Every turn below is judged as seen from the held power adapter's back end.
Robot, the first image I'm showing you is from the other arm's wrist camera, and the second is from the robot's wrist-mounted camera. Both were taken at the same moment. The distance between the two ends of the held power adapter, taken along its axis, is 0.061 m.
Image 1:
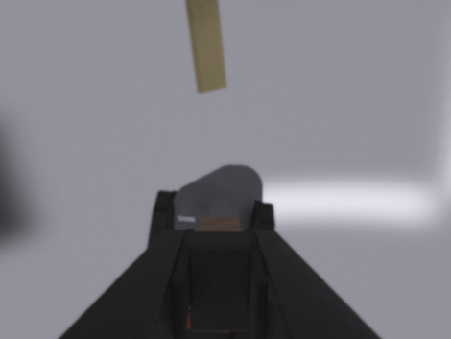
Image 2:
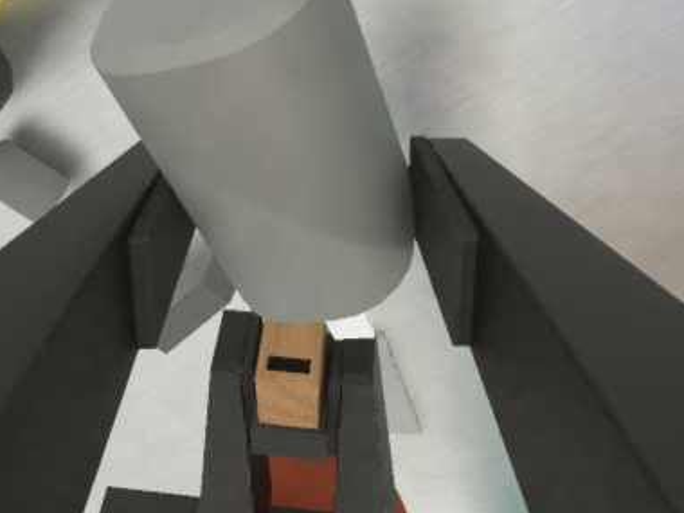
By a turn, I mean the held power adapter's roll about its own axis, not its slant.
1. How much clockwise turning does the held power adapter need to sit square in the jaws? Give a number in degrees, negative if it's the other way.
-9
